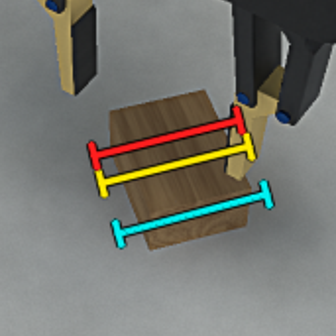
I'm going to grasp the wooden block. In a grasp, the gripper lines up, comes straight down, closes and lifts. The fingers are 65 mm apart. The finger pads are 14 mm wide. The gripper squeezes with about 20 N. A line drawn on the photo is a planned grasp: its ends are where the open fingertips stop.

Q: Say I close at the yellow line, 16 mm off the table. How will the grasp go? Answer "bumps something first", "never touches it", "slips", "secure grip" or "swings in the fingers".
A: secure grip
